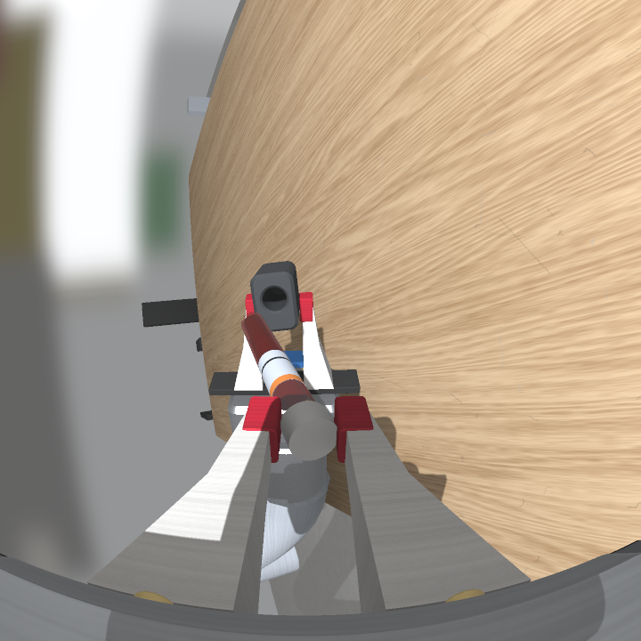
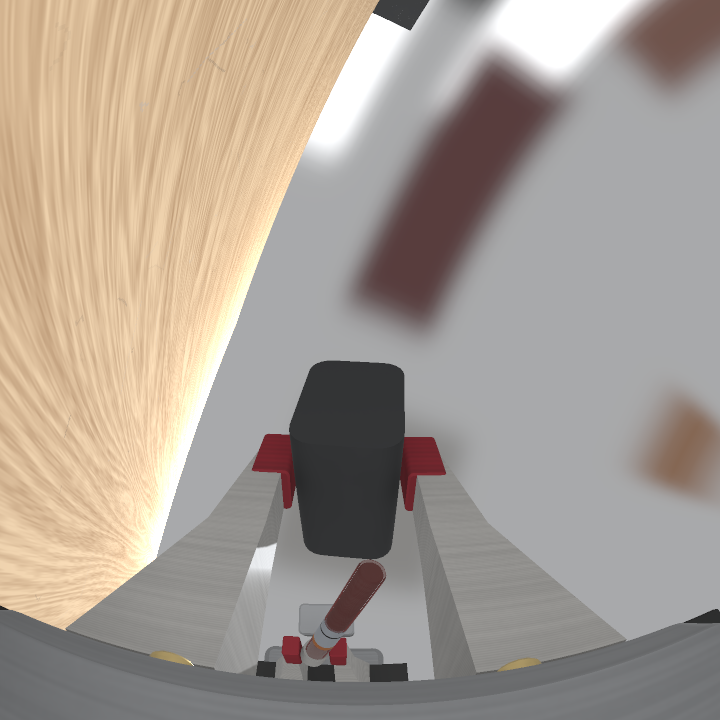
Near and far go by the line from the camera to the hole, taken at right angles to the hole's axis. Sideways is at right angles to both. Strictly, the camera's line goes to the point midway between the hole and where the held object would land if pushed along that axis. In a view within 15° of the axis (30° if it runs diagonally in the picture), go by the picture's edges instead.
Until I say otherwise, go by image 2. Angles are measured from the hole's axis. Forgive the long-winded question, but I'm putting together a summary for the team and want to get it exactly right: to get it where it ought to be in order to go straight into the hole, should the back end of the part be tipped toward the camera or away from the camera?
Away
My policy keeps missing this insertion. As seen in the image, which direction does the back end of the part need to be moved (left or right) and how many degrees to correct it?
Right, 18 degrees
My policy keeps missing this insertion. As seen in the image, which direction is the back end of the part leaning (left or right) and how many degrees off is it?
Left, 18 degrees
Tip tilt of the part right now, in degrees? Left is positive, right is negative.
-18°
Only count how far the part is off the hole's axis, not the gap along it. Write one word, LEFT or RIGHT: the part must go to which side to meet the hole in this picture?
LEFT
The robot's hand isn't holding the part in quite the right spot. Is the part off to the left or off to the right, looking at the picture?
It's off to the right.
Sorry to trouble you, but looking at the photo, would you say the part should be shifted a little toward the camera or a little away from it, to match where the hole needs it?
away
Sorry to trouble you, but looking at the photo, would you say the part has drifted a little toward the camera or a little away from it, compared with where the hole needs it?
toward
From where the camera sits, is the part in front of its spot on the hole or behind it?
in front
